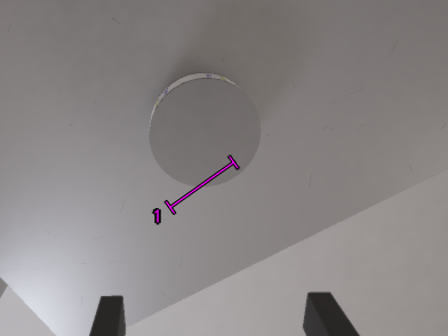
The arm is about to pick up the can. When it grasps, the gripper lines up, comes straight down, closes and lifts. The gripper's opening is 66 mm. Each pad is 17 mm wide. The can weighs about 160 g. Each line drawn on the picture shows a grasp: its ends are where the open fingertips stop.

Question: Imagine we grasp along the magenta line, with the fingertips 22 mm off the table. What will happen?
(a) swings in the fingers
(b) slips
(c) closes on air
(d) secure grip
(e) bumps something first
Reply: e
